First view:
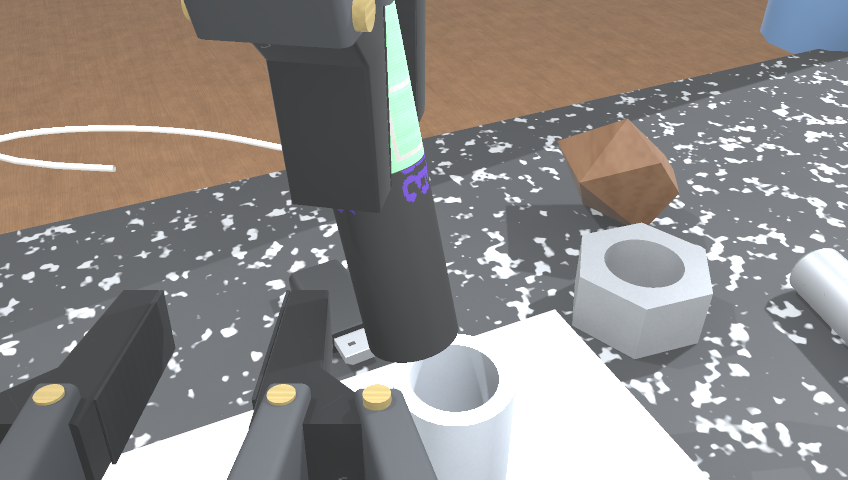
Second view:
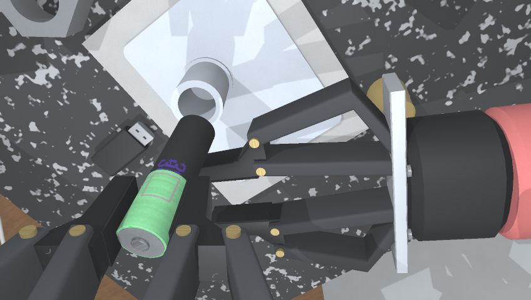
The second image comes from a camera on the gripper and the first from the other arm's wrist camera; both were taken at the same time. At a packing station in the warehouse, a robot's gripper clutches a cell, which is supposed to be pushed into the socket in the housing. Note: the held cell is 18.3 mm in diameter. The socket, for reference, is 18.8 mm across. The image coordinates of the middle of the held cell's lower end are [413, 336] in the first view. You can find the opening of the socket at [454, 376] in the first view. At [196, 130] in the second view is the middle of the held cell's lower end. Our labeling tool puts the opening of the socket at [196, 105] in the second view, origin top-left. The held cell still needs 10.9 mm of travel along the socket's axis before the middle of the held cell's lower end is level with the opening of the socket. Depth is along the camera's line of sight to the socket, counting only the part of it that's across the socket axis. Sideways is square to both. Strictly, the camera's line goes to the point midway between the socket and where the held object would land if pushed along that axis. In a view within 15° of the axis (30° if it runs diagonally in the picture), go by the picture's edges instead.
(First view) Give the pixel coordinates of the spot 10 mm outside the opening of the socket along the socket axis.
[455, 342]
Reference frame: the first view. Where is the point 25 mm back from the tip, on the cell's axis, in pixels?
[388, 224]
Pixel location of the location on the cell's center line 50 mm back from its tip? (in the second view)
[157, 209]
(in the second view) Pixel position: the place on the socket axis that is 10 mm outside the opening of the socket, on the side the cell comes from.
[193, 113]
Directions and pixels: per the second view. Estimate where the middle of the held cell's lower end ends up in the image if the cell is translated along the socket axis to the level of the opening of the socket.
[200, 120]
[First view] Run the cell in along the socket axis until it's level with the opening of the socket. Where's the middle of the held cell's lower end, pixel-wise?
[414, 374]
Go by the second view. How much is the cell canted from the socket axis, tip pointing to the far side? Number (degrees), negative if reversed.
-15
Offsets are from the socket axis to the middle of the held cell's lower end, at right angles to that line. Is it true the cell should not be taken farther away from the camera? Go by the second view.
Yes
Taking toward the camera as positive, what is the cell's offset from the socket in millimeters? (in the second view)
-7 mm
